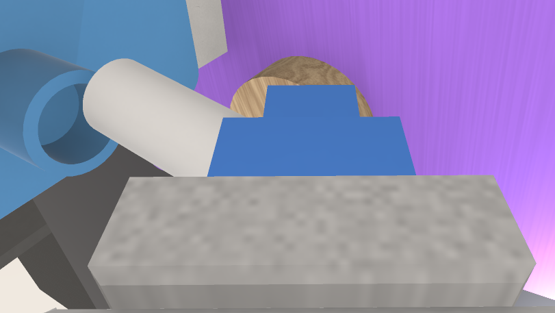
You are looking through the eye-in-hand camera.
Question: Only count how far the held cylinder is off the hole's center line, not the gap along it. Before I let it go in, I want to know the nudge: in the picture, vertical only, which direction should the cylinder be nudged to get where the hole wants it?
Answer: Down
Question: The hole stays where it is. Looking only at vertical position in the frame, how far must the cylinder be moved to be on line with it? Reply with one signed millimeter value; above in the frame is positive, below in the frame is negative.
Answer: -9.6 mm
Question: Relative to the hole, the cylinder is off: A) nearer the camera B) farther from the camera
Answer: B
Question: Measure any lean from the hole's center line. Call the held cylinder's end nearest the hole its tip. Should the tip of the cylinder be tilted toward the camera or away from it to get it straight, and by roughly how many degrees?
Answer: Away from the camera, 5°
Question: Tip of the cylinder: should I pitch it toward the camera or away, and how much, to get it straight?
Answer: Away, 5°
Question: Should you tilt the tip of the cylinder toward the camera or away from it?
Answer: away
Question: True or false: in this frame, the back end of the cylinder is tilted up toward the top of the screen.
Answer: False
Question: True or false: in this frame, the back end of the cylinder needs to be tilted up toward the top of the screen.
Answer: True
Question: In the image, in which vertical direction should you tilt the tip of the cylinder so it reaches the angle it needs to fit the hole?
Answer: Down
